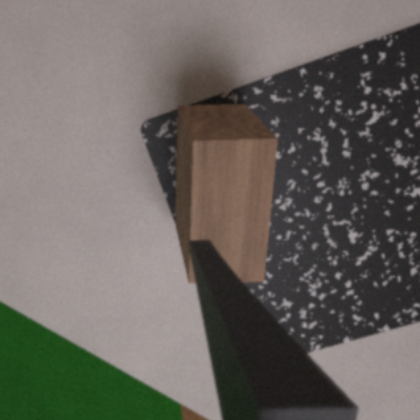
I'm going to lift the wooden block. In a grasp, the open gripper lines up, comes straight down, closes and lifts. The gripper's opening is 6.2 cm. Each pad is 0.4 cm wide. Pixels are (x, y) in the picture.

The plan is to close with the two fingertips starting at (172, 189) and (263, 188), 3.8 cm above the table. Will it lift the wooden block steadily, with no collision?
Yes
